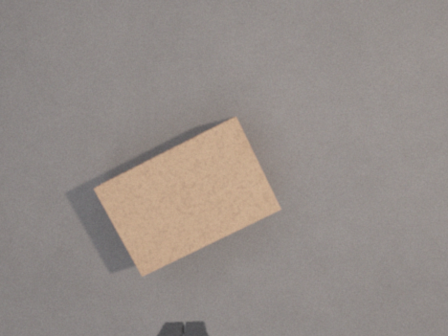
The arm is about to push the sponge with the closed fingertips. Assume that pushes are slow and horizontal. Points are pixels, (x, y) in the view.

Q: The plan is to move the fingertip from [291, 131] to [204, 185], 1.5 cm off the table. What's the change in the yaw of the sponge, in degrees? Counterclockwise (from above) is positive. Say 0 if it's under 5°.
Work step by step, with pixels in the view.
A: In the view, it goes mostly left.
The center of mass is at [188, 195].
The push's line passes through the center of mass.
Pushing left, through the center of mass, slides it with almost no turn.
Answer: 0
